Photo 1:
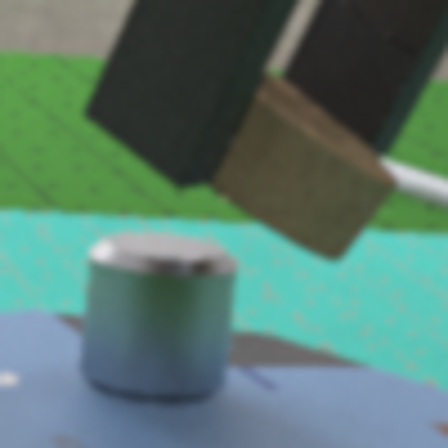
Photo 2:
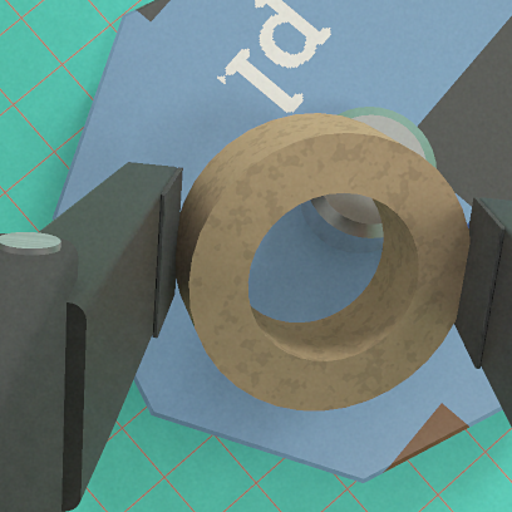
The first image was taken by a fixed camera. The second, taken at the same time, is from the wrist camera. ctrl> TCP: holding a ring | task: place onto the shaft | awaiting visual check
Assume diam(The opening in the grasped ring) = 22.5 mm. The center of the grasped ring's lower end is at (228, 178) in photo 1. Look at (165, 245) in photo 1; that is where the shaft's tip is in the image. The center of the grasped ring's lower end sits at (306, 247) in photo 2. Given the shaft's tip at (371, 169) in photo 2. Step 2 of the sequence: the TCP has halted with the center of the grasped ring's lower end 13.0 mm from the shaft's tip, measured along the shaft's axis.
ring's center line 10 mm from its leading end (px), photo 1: (272, 117)
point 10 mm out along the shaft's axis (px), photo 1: (172, 174)
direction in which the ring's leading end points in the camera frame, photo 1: [-0.59, 0.79, 0.19]
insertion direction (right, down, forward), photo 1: [-0.10, 0.97, 0.23]
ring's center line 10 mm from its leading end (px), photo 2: (328, 272)
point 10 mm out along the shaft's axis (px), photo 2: (380, 153)
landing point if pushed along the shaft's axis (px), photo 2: (302, 259)
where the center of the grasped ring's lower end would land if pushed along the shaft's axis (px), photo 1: (218, 274)
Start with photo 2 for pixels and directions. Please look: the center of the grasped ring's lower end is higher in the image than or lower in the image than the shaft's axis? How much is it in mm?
lower, 14.1 mm
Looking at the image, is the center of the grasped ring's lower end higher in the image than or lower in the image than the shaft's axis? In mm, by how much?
lower, 14.1 mm
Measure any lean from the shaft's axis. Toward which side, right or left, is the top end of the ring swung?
right
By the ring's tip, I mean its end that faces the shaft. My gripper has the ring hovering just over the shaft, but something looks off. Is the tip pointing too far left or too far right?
Too far left.
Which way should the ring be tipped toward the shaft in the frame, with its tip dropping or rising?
dropping
